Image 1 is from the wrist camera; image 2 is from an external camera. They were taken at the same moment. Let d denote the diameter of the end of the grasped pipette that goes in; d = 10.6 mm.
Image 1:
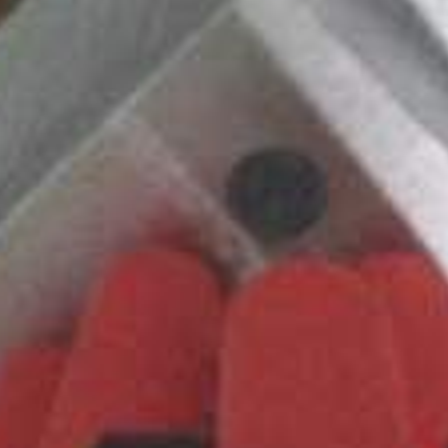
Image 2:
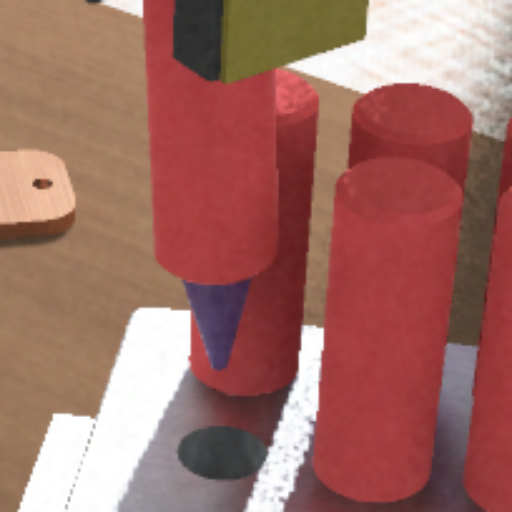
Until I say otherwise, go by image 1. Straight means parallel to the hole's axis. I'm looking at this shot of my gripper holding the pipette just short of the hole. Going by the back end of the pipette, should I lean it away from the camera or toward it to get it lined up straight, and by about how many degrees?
Away from the camera, 2°
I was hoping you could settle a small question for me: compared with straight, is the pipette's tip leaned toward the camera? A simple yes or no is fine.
No
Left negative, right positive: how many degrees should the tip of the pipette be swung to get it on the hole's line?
3°
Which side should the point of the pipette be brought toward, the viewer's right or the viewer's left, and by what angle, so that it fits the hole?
The viewer's right, 3°
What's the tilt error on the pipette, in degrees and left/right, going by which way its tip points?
3° left
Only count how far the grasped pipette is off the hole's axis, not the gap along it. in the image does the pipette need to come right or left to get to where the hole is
left
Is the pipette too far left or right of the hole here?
right
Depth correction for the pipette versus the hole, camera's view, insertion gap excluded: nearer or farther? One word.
nearer
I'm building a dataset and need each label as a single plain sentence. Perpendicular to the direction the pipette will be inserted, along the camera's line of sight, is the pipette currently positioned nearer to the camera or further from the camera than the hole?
It is positioned further from the camera.
